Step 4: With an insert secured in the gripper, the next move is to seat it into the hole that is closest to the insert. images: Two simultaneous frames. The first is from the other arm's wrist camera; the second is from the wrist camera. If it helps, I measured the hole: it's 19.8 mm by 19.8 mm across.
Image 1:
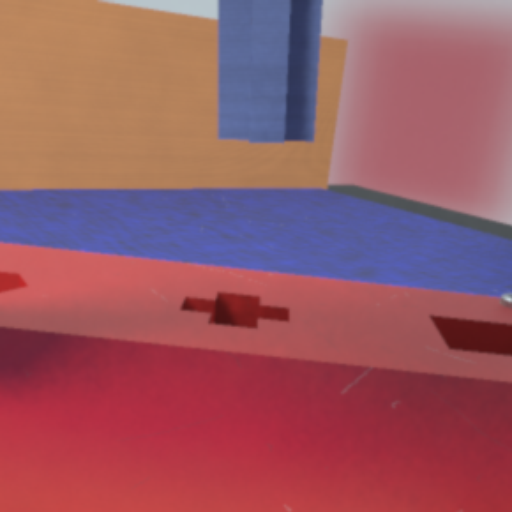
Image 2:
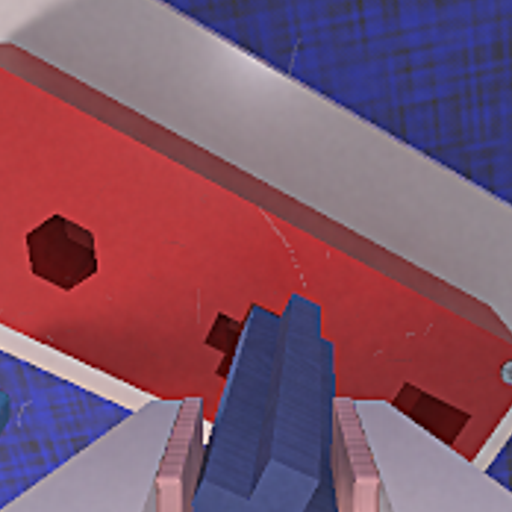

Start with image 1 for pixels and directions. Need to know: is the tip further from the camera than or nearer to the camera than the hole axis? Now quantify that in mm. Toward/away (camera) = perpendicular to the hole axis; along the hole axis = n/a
14 mm further

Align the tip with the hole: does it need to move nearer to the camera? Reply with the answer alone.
yes

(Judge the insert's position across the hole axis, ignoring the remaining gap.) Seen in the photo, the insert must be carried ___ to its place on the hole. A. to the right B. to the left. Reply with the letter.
B

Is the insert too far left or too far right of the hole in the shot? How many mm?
Right, 2 mm

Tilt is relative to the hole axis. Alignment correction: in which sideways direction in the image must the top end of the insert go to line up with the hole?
Right

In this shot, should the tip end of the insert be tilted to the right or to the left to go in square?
It should be tilted to the left.

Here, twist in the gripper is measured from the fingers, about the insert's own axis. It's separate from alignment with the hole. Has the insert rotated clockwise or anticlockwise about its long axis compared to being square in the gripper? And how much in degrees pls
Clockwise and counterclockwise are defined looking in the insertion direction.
25° clockwise

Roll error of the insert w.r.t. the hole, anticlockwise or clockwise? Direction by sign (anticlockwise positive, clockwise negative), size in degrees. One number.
3

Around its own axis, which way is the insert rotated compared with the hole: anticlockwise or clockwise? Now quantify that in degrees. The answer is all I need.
3° anticlockwise
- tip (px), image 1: (265, 139)
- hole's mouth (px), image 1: (236, 309)
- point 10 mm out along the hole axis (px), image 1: (241, 254)
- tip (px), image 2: (287, 337)
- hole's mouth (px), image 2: (249, 346)
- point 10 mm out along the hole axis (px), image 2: (248, 361)
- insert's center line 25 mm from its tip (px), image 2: (282, 378)
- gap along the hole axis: 28 mm
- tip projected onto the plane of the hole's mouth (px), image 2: (284, 298)
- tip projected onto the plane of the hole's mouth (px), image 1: (250, 289)

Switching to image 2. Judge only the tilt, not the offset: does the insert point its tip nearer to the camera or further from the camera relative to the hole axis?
further

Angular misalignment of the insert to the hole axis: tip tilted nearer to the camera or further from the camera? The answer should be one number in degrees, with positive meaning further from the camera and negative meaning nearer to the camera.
2
